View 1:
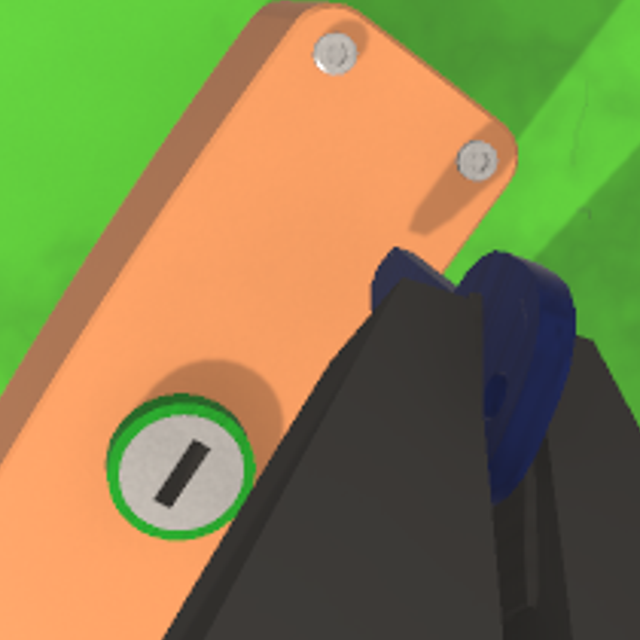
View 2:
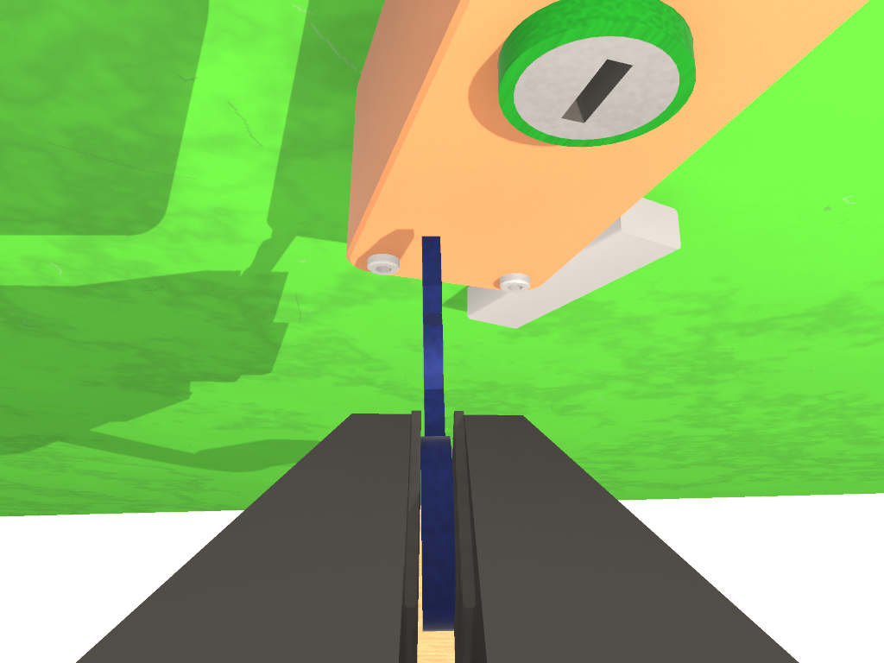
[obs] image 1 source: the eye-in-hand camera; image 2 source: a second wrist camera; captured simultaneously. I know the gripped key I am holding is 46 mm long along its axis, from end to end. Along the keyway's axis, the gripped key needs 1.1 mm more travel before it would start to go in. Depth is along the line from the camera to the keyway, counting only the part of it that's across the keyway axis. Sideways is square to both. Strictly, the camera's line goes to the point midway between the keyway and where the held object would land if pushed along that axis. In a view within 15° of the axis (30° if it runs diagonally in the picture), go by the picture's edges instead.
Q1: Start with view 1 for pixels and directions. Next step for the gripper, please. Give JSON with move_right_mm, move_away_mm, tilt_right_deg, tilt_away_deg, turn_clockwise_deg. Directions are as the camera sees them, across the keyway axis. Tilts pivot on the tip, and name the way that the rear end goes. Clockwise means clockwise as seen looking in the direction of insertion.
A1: {"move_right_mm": -30.9, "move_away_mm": 8.8, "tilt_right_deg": 1, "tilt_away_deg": 2, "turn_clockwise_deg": 16}
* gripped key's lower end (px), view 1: (383, 279)
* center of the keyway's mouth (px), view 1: (181, 474)
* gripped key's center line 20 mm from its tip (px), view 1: (433, 327)
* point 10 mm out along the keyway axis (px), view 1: (192, 511)
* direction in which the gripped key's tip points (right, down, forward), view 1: [-0.27, -0.40, 0.88]
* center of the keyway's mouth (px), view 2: (594, 93)
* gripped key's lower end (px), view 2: (430, 240)
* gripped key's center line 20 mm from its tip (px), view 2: (433, 395)
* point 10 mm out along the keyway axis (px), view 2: (600, 191)
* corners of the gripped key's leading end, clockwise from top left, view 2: (421, 236), (440, 235), (439, 244), (421, 245)
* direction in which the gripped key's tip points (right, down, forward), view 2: [-0.02, -0.95, 0.31]
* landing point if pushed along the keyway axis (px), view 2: (431, 232)
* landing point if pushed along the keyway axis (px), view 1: (380, 276)
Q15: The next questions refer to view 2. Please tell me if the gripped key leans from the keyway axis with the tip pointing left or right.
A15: left
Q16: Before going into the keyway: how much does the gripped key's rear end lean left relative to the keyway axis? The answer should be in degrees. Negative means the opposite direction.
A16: -2
